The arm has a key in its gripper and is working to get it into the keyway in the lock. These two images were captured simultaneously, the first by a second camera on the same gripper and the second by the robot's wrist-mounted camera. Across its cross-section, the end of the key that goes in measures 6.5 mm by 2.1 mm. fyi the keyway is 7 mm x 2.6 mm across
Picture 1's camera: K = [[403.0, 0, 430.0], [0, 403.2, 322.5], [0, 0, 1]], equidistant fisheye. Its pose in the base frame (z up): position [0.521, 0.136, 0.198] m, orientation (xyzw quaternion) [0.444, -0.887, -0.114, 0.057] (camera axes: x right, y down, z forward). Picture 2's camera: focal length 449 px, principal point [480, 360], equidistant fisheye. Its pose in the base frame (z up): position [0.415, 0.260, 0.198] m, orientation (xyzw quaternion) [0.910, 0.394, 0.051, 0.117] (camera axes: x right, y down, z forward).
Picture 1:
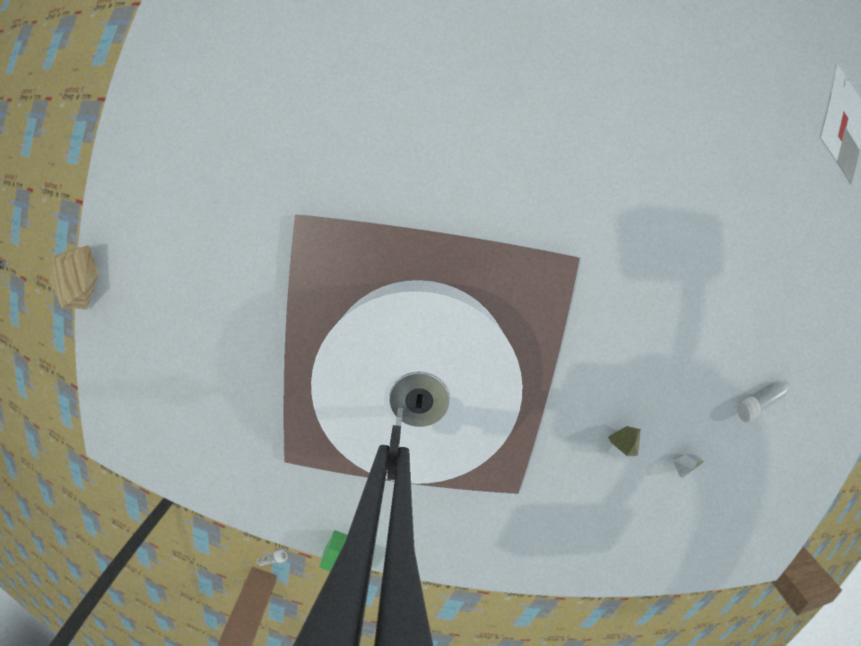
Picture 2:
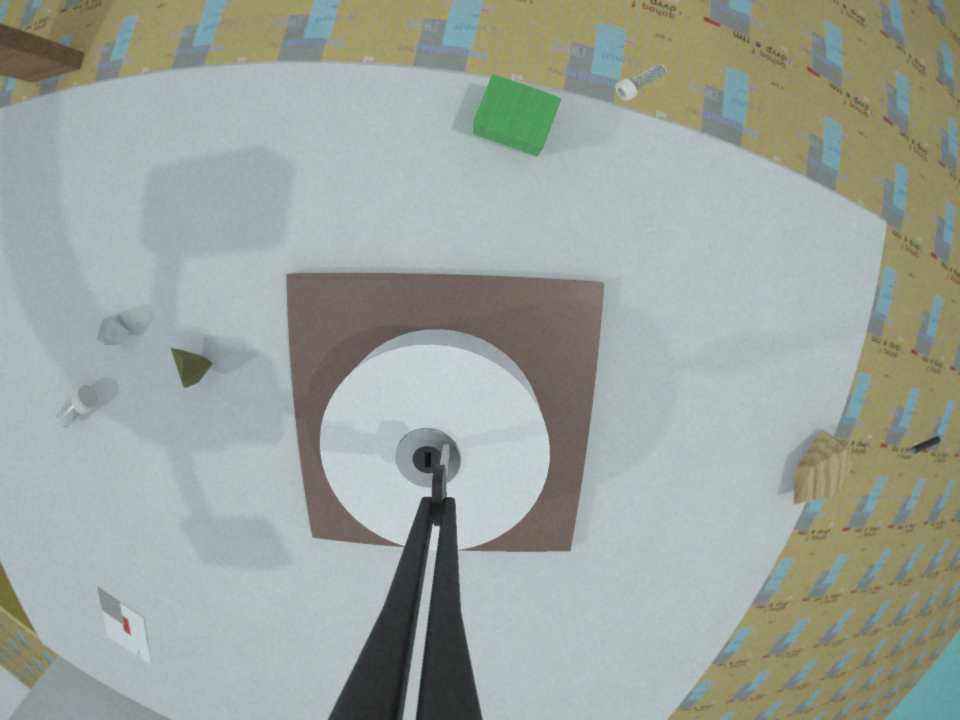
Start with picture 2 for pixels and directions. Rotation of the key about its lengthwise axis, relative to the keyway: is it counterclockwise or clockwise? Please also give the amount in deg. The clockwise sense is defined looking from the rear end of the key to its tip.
Counterclockwise, 2°
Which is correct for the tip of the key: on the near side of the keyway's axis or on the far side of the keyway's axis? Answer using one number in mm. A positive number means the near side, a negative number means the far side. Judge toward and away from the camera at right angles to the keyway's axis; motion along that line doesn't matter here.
6.7
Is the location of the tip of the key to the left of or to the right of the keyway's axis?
Right
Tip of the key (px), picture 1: [400, 409]
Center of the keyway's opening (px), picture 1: [419, 401]
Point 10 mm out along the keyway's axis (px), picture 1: [418, 411]
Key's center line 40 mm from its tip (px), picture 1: [393, 459]
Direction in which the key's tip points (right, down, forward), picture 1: [0.00, -0.25, 0.97]
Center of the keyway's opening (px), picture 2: [427, 459]
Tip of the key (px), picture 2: [446, 448]
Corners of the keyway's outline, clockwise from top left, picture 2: [424, 452], [431, 452], [431, 467], [424, 467]
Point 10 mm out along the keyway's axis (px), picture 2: [425, 471]
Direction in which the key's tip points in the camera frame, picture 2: [0.00, -0.25, 0.97]
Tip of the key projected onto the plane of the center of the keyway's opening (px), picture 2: [446, 448]
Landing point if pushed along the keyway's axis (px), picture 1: [400, 409]
